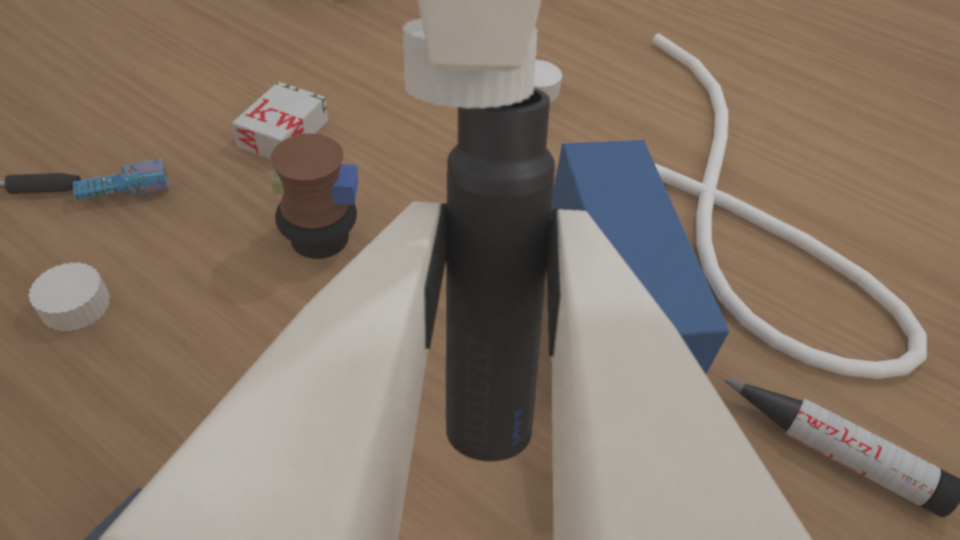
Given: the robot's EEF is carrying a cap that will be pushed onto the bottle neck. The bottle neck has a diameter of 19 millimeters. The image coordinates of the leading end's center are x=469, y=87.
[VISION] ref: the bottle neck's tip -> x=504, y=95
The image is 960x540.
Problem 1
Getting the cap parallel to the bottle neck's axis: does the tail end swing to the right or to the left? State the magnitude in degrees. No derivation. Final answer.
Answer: right, 0.2°

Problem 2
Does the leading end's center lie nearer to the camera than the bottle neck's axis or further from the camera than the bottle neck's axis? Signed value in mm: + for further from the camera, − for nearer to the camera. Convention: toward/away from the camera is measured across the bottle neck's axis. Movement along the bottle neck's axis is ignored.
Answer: -1

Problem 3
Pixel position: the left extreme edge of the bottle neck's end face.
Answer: x=458, y=94

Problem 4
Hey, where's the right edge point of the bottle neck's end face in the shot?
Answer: x=550, y=97

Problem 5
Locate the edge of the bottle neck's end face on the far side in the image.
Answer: x=503, y=82

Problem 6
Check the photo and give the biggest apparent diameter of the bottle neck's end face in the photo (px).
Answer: 92 px

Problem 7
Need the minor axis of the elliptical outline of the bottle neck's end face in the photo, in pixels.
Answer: 28 px

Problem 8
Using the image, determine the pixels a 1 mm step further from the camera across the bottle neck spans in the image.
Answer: 1.5

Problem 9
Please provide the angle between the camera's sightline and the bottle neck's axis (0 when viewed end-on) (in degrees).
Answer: 73.0°

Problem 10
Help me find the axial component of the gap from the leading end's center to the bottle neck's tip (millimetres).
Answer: 2 mm

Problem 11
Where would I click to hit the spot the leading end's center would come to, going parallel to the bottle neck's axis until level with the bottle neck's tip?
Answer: x=469, y=95
